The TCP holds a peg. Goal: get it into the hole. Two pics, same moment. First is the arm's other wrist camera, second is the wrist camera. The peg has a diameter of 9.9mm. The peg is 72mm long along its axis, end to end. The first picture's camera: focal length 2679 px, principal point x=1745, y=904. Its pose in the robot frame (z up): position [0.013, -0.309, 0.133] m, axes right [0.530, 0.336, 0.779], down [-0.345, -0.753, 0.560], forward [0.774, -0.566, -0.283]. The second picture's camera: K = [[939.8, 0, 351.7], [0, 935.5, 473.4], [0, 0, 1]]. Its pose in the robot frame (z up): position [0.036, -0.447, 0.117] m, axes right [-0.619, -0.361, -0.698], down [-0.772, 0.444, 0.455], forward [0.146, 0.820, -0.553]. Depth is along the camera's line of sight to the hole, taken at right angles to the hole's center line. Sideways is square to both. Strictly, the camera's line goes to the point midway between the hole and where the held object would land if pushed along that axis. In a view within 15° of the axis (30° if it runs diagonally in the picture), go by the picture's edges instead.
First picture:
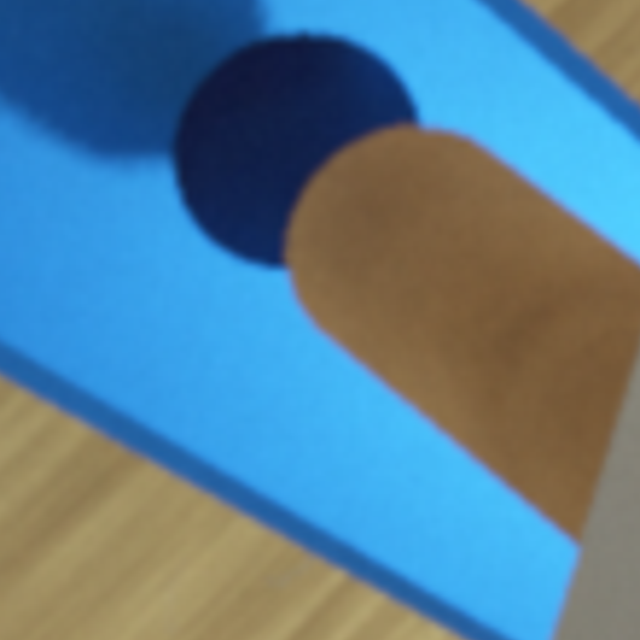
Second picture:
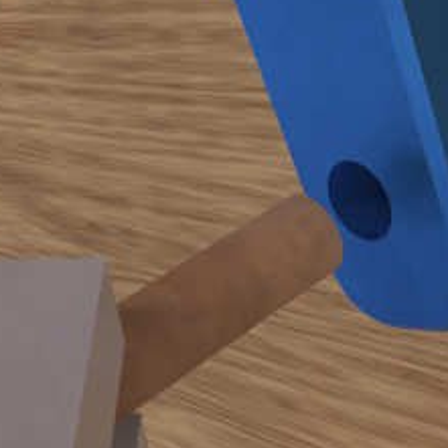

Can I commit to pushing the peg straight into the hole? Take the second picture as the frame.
Yes. It's lined up and straight, so slide it straight in.
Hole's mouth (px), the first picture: x=301, y=153
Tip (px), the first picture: x=411, y=244
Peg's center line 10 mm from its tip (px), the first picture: x=550, y=354
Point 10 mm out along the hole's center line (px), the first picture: x=433, y=256
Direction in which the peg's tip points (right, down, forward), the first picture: [-0.74, -0.52, 0.42]
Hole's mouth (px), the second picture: x=358, y=201
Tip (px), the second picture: x=311, y=234
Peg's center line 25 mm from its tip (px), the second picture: x=147, y=342
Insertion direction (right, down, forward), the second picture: [0.66, -0.57, 0.49]
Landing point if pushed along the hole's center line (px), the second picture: x=360, y=202
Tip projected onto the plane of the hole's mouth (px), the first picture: x=297, y=155
